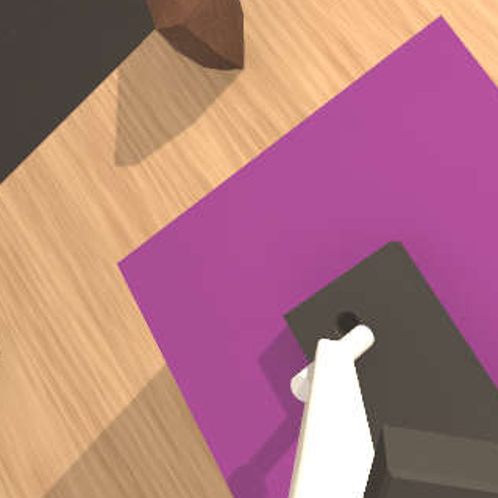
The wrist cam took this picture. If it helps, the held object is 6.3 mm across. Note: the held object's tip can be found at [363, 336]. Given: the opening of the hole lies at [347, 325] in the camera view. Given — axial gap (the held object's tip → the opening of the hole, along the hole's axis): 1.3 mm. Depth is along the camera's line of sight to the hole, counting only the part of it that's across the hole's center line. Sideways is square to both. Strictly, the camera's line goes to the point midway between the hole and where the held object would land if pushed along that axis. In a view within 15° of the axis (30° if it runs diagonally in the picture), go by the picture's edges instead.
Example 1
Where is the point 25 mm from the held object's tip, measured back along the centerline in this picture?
[312, 380]

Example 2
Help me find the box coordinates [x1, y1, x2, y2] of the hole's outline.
[335, 312, 359, 338]

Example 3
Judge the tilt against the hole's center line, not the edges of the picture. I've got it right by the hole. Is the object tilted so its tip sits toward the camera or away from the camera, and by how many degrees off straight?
Tip toward the camera, 19.1°

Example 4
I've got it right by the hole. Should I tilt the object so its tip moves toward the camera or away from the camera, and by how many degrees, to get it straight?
Tip away from the camera, 19.1°

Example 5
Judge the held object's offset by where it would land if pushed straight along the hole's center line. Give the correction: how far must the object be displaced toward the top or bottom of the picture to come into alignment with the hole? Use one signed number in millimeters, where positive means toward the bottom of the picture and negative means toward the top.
-4.4 mm

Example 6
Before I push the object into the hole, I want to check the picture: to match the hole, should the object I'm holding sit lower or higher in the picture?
higher

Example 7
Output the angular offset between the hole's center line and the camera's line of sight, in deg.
19.1°

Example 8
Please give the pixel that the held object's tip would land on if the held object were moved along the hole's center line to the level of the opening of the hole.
[364, 335]

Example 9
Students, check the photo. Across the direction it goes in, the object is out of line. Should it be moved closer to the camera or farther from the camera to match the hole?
Farther

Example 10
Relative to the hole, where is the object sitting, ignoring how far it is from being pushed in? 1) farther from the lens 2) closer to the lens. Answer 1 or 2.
2

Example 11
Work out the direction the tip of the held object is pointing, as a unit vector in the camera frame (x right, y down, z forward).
[0.52, -0.17, 0.84]

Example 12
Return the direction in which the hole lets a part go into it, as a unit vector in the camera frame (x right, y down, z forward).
[0.33, 0.13, 0.94]

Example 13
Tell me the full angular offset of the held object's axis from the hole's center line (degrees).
21.0°
